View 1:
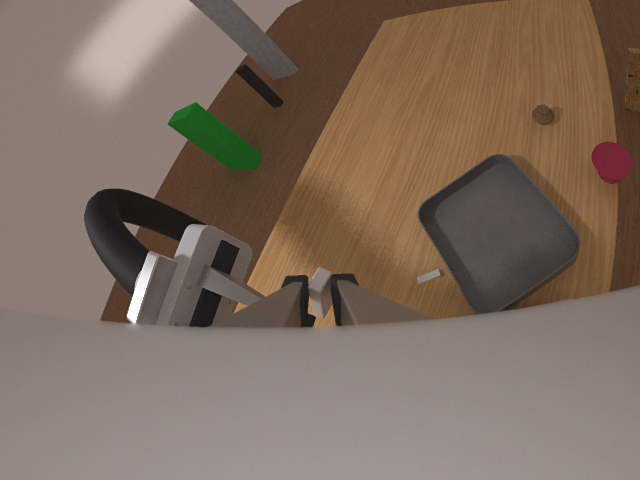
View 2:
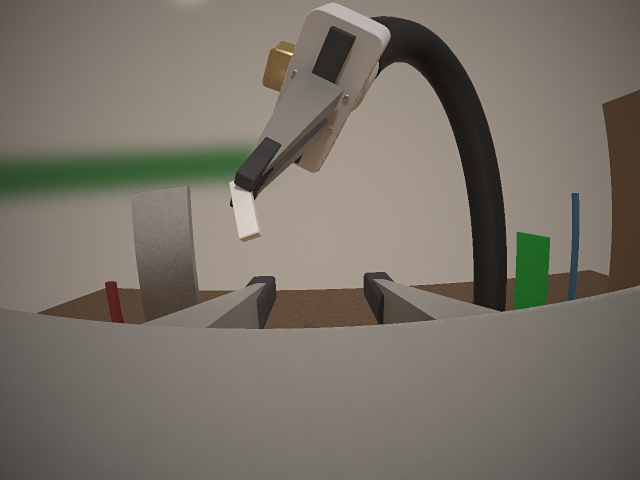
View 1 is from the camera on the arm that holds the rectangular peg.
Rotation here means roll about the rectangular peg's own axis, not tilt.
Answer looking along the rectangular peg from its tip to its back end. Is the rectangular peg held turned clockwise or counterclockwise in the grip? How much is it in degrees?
30.0° counterclockwise
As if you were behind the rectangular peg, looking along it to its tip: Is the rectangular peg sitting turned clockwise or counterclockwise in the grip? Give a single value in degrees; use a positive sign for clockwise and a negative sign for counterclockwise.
30.0
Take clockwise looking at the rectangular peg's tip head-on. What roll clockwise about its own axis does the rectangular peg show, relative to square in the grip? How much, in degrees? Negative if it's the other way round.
-30.0
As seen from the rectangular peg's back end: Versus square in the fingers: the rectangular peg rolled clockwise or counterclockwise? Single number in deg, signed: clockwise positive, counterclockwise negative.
30.0
